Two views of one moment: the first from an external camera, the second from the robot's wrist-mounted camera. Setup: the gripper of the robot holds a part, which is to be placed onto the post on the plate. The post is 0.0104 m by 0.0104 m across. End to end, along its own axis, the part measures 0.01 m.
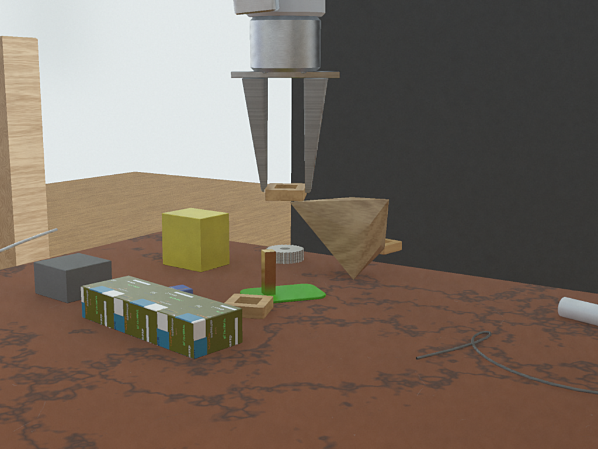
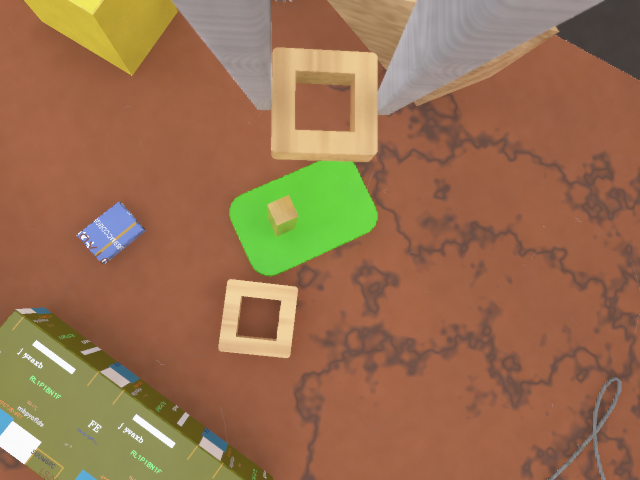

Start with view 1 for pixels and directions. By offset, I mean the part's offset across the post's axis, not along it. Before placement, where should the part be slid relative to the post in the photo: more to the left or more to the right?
It should be slid more to the left.

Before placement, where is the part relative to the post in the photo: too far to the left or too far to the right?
It's too far to the right.

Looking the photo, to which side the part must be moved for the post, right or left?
Left

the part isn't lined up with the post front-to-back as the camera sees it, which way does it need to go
forward, toward the camera

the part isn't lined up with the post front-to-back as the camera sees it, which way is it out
back, away from the camera

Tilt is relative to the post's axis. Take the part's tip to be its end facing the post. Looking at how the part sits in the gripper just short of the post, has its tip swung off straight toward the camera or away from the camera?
Its tip has swung 2° away from the camera.

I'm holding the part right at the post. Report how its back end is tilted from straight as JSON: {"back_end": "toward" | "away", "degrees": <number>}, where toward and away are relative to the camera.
{"back_end": "toward", "degrees": 2}
